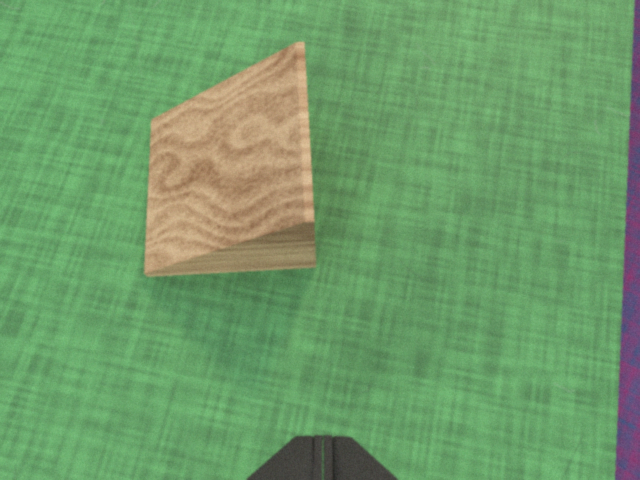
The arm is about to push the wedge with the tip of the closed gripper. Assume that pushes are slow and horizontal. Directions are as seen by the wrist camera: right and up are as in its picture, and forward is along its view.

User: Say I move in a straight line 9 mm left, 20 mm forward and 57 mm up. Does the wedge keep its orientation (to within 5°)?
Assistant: No.

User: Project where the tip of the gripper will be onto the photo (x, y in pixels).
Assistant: [287, 196]
